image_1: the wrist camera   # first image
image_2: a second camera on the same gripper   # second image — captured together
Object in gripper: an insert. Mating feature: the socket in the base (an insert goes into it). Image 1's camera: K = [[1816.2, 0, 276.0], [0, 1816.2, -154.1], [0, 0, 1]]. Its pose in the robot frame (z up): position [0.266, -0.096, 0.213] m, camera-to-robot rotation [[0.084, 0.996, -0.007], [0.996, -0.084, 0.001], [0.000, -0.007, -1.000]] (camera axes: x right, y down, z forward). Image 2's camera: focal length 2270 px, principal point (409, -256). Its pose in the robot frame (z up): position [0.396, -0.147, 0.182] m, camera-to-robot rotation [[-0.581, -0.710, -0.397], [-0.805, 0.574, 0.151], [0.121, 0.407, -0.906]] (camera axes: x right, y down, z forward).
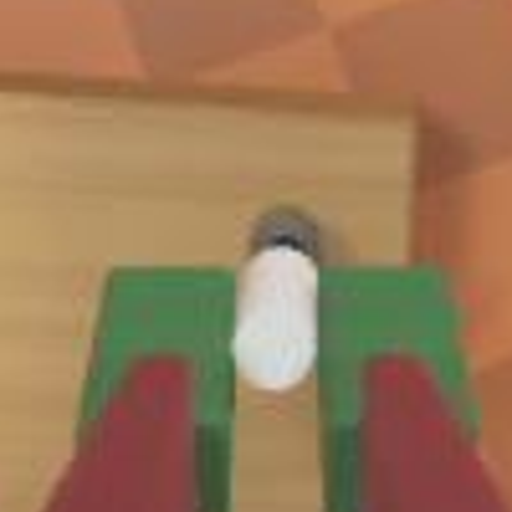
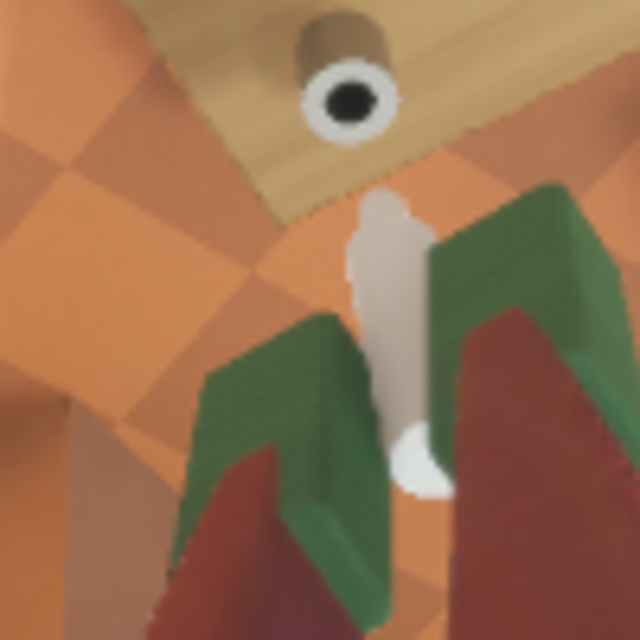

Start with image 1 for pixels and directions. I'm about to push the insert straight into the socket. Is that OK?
No. Move the insert 1.4 mm down in the image. Then guide it straight in.

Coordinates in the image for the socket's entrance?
(285, 257)

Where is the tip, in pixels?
(283, 269)

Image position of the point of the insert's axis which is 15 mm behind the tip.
(278, 307)

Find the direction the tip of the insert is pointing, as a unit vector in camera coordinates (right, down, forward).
[0.03, 0.01, 1.00]

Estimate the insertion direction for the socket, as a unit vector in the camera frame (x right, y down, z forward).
[0.00, 0.01, 1.00]

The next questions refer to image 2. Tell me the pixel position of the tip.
(378, 200)

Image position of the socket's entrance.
(350, 102)

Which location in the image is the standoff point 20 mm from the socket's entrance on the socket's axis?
(377, 255)

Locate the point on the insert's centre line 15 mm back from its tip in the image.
(408, 324)

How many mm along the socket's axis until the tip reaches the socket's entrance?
11.8 mm

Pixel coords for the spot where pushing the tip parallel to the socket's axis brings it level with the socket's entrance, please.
(362, 113)

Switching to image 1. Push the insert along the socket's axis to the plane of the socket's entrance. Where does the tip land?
(282, 243)
